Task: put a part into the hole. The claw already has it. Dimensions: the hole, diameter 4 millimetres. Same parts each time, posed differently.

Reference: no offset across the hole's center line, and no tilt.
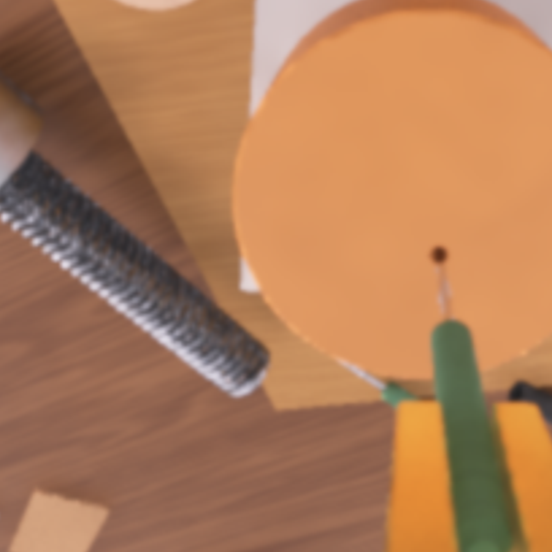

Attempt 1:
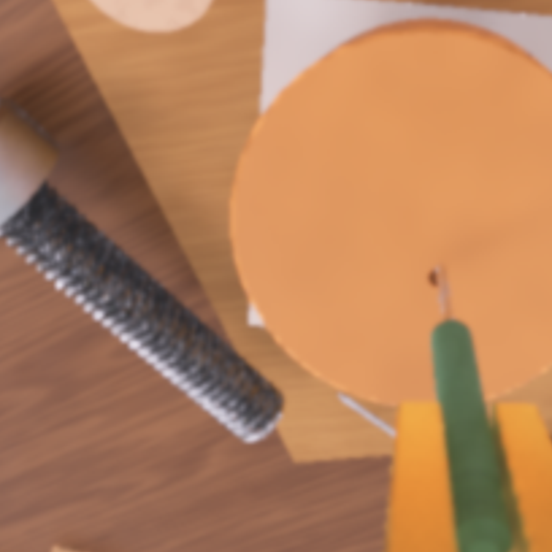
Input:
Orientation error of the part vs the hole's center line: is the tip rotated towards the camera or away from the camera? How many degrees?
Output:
towards, 5 deg

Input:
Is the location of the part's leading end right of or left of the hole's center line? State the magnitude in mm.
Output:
right, 1 mm

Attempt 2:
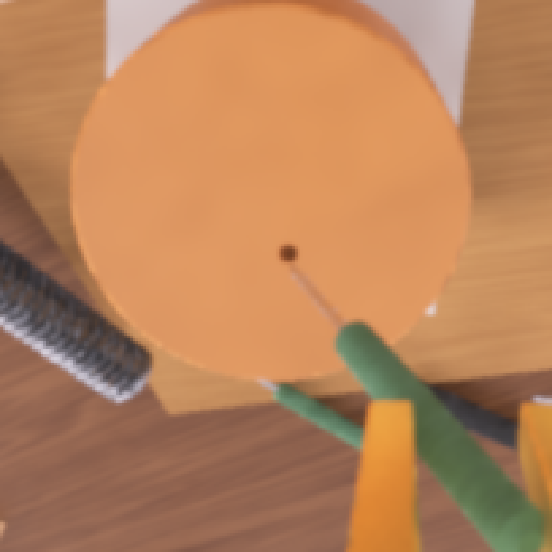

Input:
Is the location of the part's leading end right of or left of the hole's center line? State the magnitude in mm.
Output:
right, 1 mm

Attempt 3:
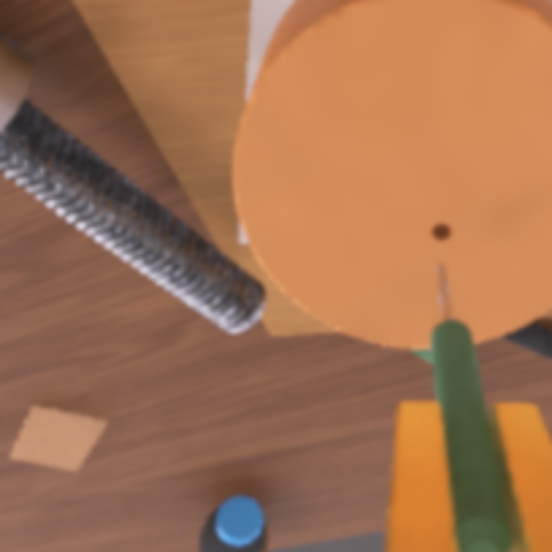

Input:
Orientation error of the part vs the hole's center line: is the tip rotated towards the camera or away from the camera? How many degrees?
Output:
away, 7 deg

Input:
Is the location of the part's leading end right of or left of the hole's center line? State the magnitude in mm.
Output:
left, 1 mm

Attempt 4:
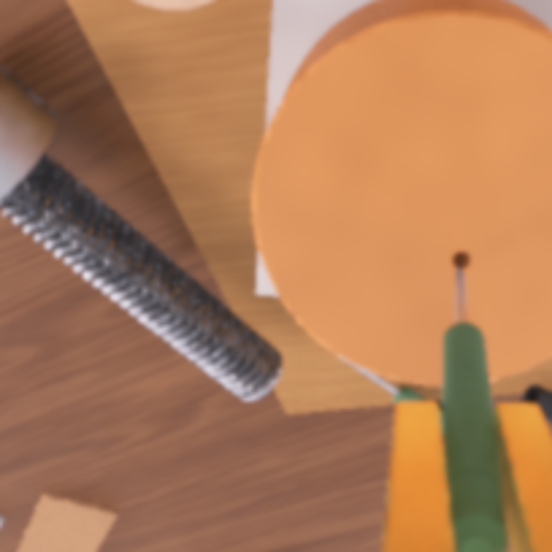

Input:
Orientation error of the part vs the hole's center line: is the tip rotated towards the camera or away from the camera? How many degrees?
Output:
away, 2 deg

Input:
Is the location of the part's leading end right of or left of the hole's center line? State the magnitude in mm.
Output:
left, 1 mm

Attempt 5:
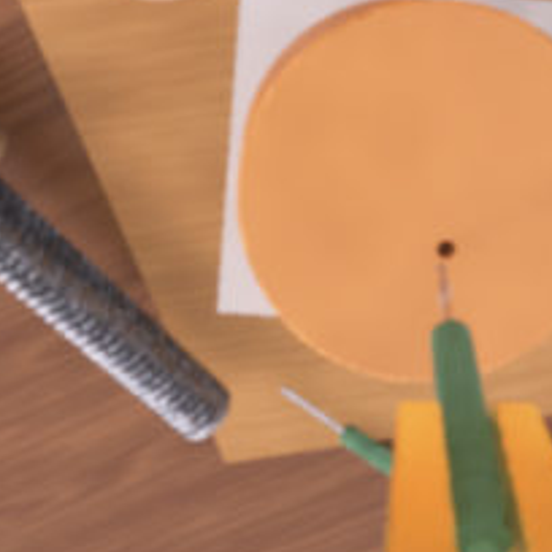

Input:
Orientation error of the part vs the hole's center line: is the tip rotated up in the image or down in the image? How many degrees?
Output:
up, 6 deg

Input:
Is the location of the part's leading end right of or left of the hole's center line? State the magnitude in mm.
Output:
left, 2 mm

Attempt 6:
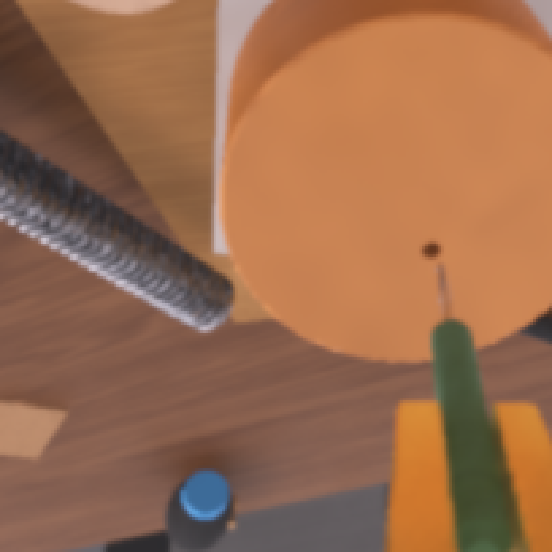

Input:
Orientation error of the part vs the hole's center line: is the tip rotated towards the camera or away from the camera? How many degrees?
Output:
away, 13 deg

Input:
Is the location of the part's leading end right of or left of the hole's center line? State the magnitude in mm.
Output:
right, 1 mm

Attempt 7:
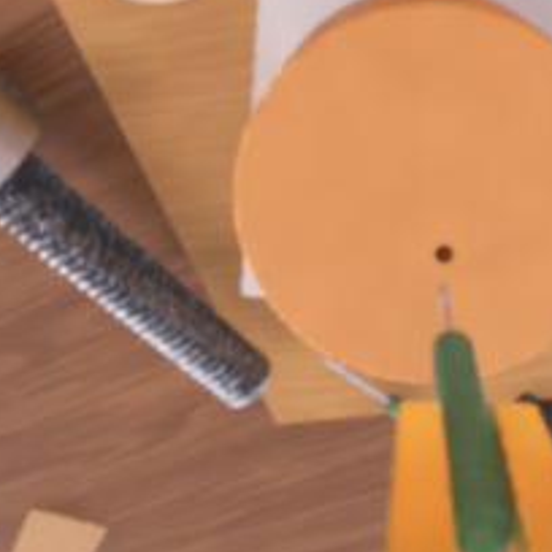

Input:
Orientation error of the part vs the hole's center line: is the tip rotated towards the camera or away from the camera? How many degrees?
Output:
away, 2 deg

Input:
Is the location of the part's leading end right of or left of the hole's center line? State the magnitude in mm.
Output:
left, 1 mm
